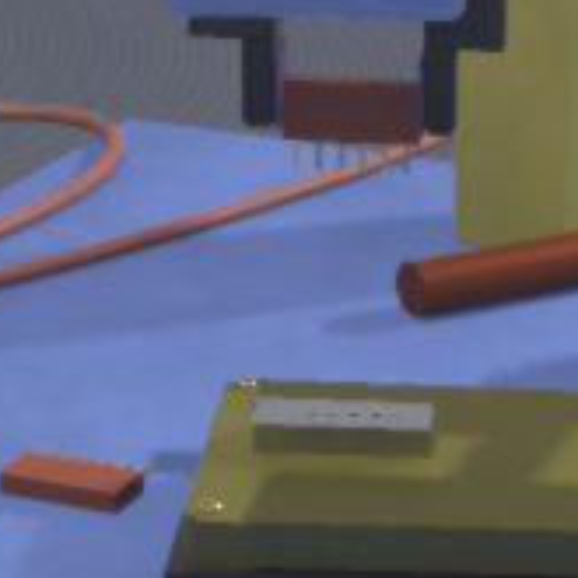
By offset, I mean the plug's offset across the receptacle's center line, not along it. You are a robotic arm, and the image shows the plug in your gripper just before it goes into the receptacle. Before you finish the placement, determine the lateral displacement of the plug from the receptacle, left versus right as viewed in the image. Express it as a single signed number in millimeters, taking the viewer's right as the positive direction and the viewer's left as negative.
+2.0 mm
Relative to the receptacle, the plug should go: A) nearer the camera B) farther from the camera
A
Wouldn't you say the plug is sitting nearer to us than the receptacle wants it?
No
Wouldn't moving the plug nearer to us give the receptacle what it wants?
Yes
